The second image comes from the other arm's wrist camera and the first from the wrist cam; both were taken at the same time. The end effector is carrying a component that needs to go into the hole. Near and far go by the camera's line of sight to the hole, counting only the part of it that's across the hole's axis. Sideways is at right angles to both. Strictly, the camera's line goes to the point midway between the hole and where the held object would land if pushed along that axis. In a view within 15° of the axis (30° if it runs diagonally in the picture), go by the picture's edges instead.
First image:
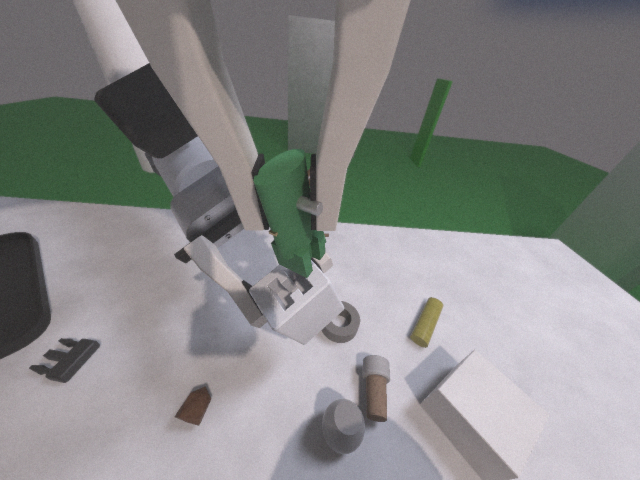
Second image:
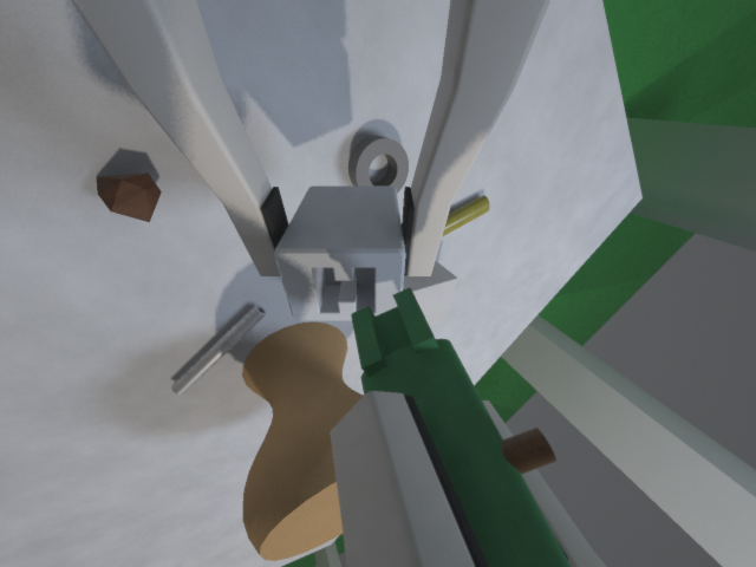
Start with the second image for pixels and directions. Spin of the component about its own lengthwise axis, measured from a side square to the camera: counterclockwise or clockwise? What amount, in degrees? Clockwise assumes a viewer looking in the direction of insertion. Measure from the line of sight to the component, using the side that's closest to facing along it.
counterclockwise, 7.1 degrees

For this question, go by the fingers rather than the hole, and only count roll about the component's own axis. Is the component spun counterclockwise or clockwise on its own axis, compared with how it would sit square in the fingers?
clockwise

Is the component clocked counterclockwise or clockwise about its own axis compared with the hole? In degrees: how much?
counterclockwise, 21.9 degrees

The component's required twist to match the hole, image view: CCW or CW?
CW

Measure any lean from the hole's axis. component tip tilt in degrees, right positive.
-12.2

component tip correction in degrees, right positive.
12.2

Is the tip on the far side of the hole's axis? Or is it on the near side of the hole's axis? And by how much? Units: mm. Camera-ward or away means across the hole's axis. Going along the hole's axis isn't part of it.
near side, 1.2 mm

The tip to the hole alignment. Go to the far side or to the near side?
far side
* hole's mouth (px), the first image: (289, 285)
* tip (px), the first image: (302, 259)
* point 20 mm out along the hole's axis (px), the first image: (275, 272)
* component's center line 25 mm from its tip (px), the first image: (295, 229)
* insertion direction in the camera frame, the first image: [0.24, 0.52, 0.82]
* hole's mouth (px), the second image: (345, 292)
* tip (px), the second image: (390, 318)
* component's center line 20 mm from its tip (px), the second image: (409, 372)
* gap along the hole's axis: 12.8 mm
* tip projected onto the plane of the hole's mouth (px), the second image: (389, 291)
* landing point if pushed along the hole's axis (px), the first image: (308, 268)
